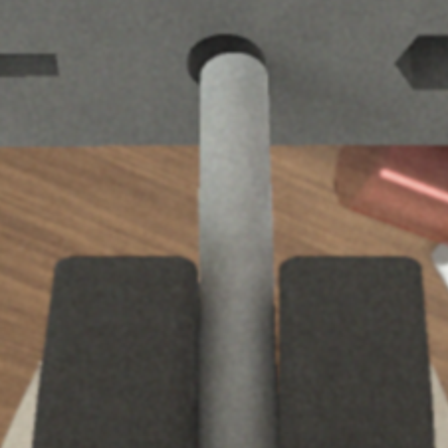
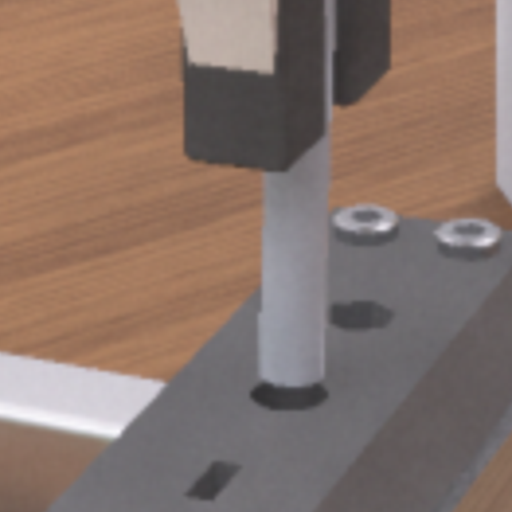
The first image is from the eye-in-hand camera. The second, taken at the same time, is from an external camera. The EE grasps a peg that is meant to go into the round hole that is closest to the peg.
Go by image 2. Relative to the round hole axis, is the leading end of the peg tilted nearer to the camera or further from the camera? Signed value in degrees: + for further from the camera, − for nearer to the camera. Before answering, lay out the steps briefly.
Leading end at (291, 373)
10 mm back along its center line: (294, 267)
If it were straight, that would be at (290, 268)
The difference has a component of 0.8 px further from the camera
At about 4.55 px/mm, that's 0.8 / 4.55 = 0.2 mm
Its tail end leans asin(0.2 / 10) = 1° that way, so its leading end points nearer to the camera
So: -1
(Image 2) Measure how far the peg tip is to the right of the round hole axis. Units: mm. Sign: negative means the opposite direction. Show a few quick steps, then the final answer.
Leading end at (291, 373), round hole at (289, 394)
Gap along the axis ≈ 1.7 mm
Pushed straight in, it lands at (291, 391)
Its miss has a component of 2.7 px to the right
Scale that way ≈ 11.37 px/mm
Offset = 2.7 / 11.37 = 0.2 mm
So: 0.2
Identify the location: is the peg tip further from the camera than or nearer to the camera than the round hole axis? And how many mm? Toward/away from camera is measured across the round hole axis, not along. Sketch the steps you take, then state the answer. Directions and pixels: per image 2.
Image 2: leading end at (291, 373), round hole at (289, 394)
Image 1: leading end at (234, 77), round hole at (226, 64)
Let g be the gap along the axis, d the offset away from image 2's camera, and s the offset to the right in image 2
s ≈ 0.2 mm
In image 2 it looks 1.9 mm out along the axis: 0.91 g + 0.42 d = 1.9
In image 1 it looks 0.7 mm across the axis (right is positive): 0.91 d + 0.41 s = 0.7
Solving: g = 1.8 mm, d = 0.7 mm
So: further, 0.7 mm
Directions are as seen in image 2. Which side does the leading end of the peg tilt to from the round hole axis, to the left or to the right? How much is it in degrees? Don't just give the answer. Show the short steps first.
Leading end at (291, 373)
10 mm back along its center line: (294, 267)
If it were straight, that would be at (290, 268)
The difference has a component of 3.9 px to the right
At about 11.49 px/mm, that's 3.9 / 11.49 = 0.3 mm
Its tail end leans asin(0.3 / 10) = 2° that way, so its leading end points to the left
So: left, 2°
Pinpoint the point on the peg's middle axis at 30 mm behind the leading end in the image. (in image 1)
(237, 368)
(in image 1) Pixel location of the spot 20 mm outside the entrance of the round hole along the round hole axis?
(219, 239)
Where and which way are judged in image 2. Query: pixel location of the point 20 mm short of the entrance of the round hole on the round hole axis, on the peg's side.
(286, 183)
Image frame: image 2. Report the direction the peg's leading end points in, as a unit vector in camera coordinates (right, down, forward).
[-0.02, 0.95, 0.31]
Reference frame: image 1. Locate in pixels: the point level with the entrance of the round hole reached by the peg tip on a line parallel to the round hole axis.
(234, 64)
